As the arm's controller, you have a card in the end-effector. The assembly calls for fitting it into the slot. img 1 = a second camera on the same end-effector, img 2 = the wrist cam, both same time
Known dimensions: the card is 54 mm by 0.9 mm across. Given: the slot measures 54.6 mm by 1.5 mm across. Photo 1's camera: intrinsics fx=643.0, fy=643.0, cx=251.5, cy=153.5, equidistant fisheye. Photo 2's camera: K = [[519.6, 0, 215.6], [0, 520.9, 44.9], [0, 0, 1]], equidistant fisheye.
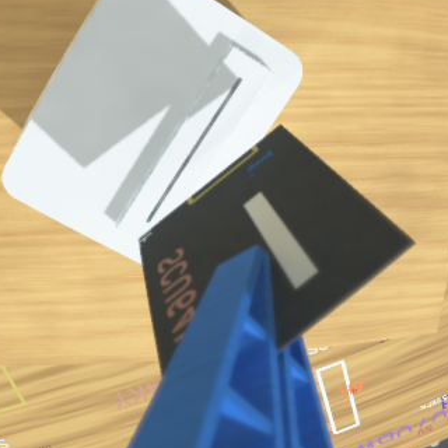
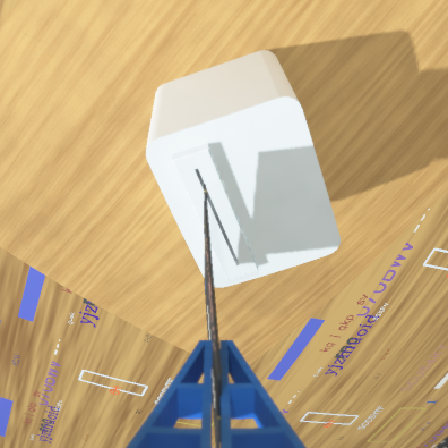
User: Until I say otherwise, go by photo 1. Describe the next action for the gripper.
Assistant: Twist the card 19.3° counterclockwise, as seen from its back end. Shift the card 1.2 mm left and 5.9 mm towards the camera. Then push it straight in.

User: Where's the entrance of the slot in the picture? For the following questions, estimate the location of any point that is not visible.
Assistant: [192, 152]

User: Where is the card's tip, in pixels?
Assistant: [209, 182]

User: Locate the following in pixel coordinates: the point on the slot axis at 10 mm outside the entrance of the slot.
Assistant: [196, 162]

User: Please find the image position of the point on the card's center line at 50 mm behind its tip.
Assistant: [246, 254]

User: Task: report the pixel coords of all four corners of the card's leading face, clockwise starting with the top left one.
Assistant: [141, 235], [276, 126], [278, 128], [143, 237]

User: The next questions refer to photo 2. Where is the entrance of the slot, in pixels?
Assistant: [218, 220]

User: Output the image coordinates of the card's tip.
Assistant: [205, 238]

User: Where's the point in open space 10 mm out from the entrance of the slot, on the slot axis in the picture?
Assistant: [219, 234]

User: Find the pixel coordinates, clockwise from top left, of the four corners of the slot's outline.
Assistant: [195, 171], [198, 170], [239, 263], [236, 264]

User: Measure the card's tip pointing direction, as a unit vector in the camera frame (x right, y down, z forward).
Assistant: [-0.06, -0.32, 0.95]

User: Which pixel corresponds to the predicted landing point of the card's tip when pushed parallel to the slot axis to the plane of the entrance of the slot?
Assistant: [204, 219]

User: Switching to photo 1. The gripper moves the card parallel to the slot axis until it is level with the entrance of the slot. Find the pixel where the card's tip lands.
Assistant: [202, 167]

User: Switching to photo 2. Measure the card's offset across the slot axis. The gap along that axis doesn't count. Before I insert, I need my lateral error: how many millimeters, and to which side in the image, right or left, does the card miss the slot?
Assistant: 6.0 mm, left

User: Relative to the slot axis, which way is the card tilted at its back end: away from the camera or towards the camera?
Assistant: away

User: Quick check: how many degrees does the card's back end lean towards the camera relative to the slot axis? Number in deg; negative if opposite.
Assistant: -2.2
